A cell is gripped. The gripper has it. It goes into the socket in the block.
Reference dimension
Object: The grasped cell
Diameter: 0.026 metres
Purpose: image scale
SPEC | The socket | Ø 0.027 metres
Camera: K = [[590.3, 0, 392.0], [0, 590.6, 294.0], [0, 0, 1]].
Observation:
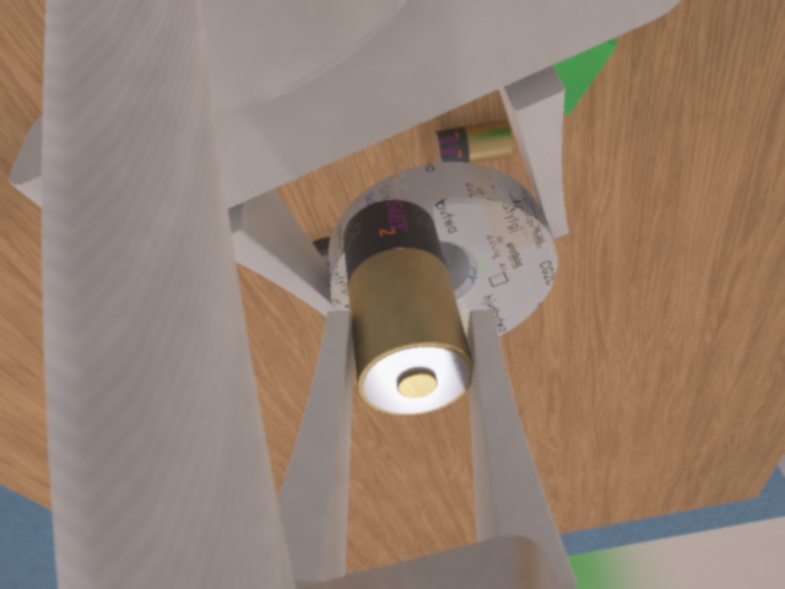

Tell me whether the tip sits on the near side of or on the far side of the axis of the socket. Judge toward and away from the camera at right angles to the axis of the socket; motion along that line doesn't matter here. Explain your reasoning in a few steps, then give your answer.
Tip at (389, 237), socket at (428, 277)
Gap along the axis ≈ 0.9 mm
Pushed straight in, it lands at (389, 234)
Its miss has a component of 48.8 px to the near side
Scale that way ≈ 2.4 px/mm
Offset = 48.8 / 2.4 = 20.3 mm
=> near side
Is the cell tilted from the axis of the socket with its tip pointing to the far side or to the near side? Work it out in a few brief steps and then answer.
If it were straight, the cell would be seen about 44° from end-on
It's seen about 40° from end-on
Its back end leans 44 - 40 = 4° to the near side, so its tip points to the far side
=> far side
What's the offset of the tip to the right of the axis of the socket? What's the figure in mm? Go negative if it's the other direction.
-8.8
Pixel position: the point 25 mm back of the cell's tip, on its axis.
(401, 301)
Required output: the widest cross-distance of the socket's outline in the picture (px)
89
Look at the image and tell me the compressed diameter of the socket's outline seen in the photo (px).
59
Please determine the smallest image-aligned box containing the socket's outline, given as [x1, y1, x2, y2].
[383, 245, 471, 306]
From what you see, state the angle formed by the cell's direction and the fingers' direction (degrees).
11
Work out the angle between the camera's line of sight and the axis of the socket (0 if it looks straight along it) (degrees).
48
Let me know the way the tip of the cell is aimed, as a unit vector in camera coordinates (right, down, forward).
[-0.12, -0.70, 0.70]
